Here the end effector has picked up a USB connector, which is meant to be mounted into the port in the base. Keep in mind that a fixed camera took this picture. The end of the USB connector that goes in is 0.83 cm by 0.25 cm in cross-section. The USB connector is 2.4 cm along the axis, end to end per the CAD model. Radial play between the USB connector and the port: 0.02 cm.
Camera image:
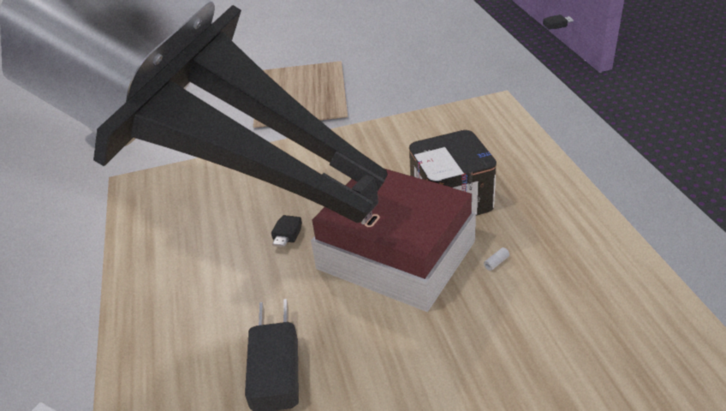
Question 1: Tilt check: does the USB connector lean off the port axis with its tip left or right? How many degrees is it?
0°

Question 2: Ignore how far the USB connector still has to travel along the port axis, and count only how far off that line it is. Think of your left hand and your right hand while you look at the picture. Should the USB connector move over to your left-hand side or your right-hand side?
It should move over to the right-hand side.

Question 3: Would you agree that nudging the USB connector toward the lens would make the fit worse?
Yes

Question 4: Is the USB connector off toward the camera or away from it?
toward

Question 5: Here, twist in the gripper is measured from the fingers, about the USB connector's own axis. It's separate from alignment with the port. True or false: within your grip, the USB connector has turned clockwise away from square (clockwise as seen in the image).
True

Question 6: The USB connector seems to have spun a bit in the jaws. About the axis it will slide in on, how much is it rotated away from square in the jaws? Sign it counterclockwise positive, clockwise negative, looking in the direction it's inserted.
-14°

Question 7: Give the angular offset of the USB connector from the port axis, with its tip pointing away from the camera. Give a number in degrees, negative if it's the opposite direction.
2

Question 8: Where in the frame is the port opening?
(372, 220)

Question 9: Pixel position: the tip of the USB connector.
(366, 219)

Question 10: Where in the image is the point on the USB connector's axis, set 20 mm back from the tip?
(363, 189)

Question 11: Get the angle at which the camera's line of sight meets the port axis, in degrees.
49°

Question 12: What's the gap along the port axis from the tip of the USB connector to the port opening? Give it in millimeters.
8.1 mm

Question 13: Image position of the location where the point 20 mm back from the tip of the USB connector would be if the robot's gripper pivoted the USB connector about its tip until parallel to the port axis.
(363, 189)

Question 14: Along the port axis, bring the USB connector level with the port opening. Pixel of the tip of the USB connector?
(368, 231)

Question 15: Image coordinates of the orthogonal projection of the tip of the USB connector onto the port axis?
(371, 208)
